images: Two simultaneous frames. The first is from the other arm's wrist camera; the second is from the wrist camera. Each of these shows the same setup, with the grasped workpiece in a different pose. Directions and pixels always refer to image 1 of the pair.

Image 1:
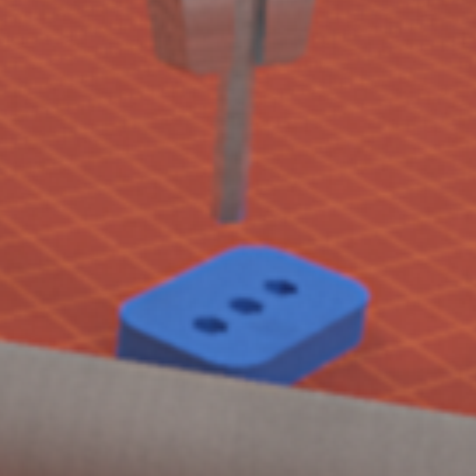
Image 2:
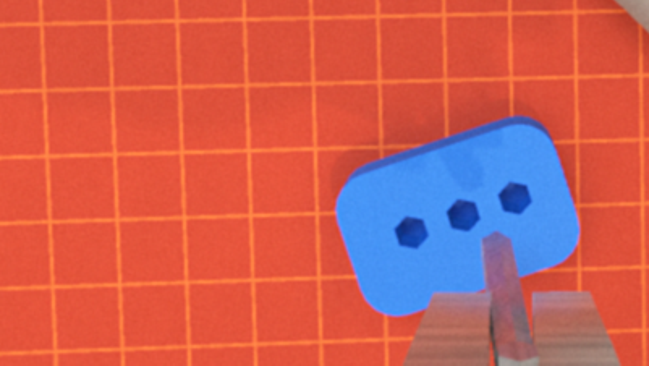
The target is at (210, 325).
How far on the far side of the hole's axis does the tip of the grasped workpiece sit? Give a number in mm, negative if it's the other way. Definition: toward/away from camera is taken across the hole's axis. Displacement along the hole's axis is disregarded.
4.3

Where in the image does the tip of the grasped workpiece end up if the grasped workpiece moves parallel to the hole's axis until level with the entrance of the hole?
(216, 312)

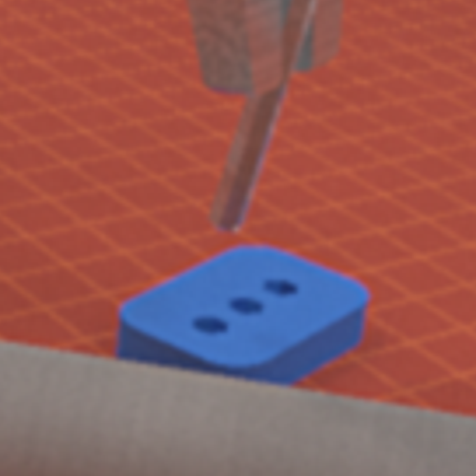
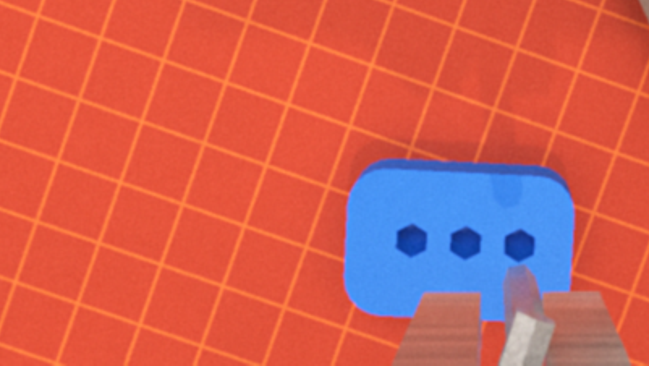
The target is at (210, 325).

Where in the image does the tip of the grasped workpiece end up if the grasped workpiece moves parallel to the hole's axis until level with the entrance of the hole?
(212, 325)
